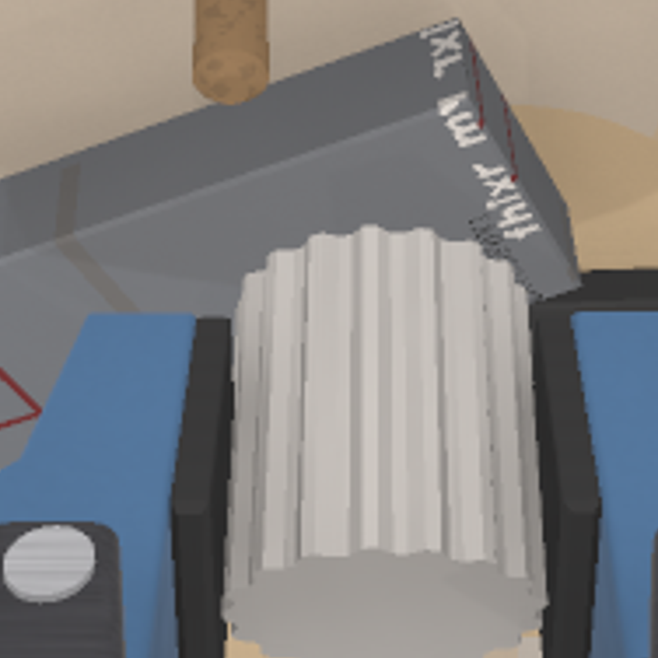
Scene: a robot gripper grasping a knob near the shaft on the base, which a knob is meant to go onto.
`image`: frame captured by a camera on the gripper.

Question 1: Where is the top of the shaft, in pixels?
(230, 90)

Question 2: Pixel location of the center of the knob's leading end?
(382, 304)

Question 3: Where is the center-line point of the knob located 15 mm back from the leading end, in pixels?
(383, 519)

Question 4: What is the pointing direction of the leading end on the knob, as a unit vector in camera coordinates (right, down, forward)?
[-0.01, -0.73, 0.69]

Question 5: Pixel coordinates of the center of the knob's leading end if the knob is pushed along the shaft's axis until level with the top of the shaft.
(365, 76)

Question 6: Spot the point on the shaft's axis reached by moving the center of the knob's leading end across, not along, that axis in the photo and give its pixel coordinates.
(228, 319)

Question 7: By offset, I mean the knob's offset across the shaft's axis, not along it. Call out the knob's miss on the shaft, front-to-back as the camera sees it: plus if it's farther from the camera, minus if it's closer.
-0.9 mm

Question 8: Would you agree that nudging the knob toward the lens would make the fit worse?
Yes

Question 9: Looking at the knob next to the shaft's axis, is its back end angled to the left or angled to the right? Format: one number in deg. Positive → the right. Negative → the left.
-3

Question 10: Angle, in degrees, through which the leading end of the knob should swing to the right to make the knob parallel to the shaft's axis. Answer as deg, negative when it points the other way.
-3

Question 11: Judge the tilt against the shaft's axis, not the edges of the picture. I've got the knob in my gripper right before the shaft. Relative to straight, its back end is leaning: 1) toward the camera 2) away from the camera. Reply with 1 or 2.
2

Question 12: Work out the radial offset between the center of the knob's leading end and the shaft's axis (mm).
10.6
